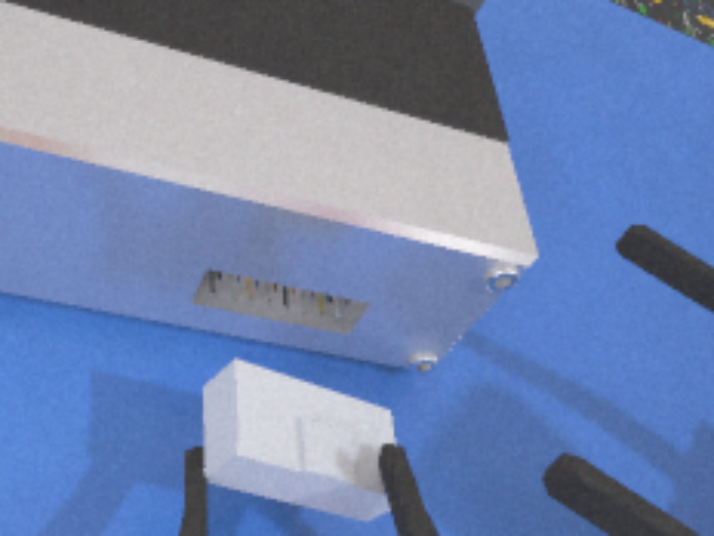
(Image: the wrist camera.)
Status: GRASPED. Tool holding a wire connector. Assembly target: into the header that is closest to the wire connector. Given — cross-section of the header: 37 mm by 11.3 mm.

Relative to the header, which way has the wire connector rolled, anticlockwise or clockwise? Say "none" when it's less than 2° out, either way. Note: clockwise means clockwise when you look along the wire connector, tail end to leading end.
clockwise
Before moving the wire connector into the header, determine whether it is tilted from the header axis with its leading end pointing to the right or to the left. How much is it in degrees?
0°
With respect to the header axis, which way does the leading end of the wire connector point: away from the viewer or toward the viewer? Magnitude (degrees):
2° toward
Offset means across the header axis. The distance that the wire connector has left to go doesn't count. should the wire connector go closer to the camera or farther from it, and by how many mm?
farther from the camera, 5.2 mm
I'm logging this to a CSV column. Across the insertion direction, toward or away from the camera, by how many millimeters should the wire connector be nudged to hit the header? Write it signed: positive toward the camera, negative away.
-5.2
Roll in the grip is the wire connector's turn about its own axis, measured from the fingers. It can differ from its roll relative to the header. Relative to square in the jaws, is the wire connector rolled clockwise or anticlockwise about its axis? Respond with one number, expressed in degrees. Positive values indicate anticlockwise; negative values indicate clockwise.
-32
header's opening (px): (281, 303)
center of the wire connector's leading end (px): (299, 397)
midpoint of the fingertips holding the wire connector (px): (293, 456)
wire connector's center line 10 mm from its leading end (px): (303, 444)
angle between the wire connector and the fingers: 27°
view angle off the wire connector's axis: 59°
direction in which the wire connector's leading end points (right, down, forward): [-0.02, -0.88, 0.48]
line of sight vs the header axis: 51°
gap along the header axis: 27.4 mm
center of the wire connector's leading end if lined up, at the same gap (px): (289, 412)
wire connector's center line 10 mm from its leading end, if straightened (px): (303, 443)
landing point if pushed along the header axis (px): (290, 286)
